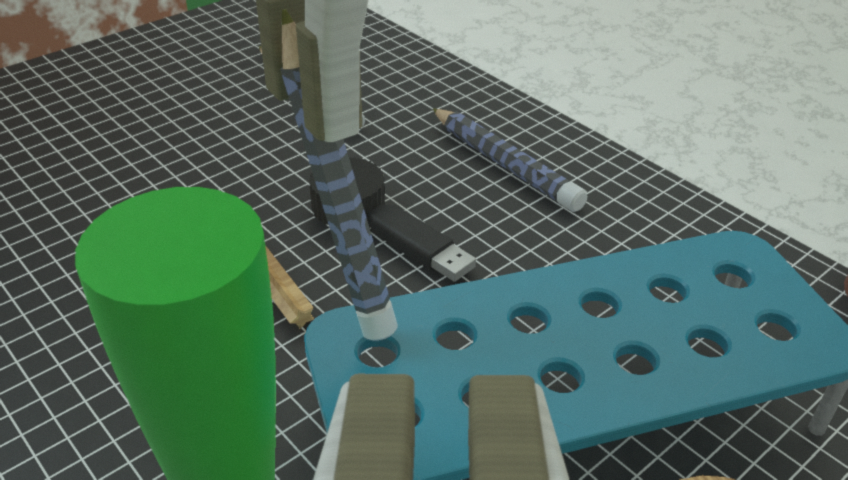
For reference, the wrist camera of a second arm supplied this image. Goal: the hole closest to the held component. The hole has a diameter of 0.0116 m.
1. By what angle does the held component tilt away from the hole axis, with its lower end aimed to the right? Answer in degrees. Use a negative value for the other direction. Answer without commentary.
13
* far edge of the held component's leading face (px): (381, 325)
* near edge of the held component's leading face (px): (380, 339)
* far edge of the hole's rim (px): (377, 335)
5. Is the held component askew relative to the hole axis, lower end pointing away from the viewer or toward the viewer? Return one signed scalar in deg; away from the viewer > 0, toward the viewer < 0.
-17
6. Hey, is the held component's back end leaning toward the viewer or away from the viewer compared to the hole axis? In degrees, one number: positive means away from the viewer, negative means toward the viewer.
17
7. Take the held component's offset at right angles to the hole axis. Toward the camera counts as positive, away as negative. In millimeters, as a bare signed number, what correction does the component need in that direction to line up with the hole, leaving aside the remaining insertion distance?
3.1
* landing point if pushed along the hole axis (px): (381, 341)
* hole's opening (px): (377, 349)
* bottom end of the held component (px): (381, 332)
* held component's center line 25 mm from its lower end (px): (358, 255)
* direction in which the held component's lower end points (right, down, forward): [0.23, 0.89, 0.40]
